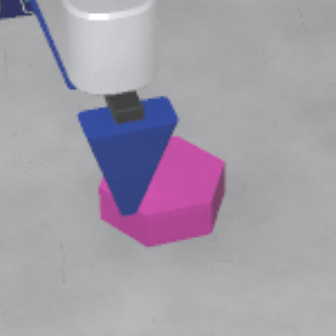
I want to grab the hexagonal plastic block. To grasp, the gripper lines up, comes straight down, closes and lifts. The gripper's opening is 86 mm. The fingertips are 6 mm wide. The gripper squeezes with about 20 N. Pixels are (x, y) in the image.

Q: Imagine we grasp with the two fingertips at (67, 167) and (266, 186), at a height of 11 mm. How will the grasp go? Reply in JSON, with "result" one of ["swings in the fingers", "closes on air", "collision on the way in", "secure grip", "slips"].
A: {"result": "secure grip"}
